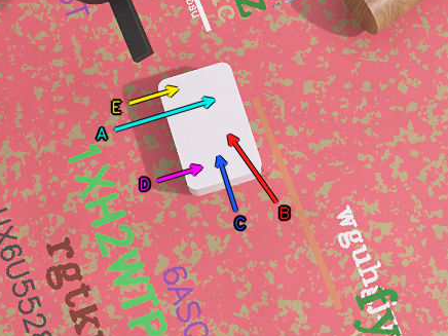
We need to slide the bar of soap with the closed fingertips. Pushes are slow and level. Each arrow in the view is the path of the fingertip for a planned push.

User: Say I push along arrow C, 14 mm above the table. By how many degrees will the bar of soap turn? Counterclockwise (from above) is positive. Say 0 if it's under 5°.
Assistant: 0
